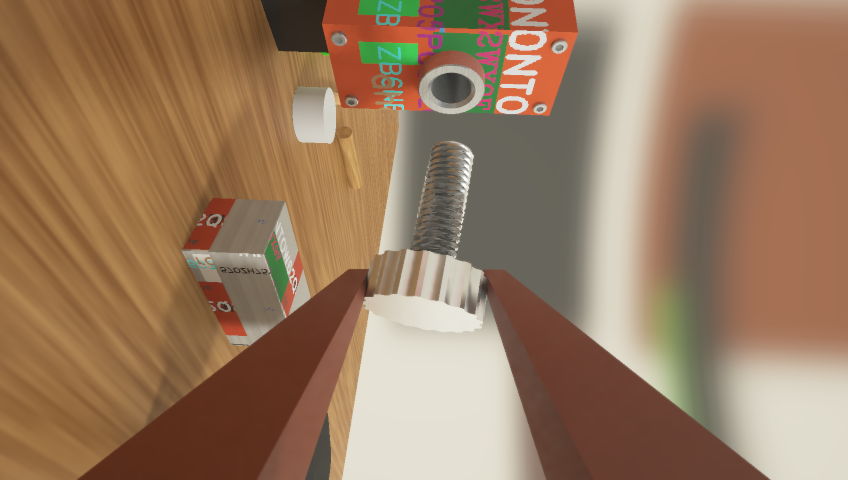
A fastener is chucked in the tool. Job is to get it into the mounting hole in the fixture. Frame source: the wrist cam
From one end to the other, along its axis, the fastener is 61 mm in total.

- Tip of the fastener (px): (452, 153)
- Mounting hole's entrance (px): (451, 91)
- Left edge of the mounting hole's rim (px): (430, 91)
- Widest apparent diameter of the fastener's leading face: 40 px
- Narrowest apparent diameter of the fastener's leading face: 23 px
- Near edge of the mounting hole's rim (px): (451, 75)
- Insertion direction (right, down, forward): [0.05, -0.89, 0.45]
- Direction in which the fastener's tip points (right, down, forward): [0.18, -0.90, 0.39]
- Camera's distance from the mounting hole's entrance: 19.5 cm
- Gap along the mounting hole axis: 34.7 mm
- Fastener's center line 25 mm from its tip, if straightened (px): (450, 212)
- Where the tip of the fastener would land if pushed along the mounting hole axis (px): (454, 83)
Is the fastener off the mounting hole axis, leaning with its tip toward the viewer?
Yes
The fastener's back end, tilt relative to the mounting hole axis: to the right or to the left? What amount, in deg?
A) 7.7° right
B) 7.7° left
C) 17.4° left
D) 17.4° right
B
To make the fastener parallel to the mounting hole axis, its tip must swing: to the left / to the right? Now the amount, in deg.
7.7° left
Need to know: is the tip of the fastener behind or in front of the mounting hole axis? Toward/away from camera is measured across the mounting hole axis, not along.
In front
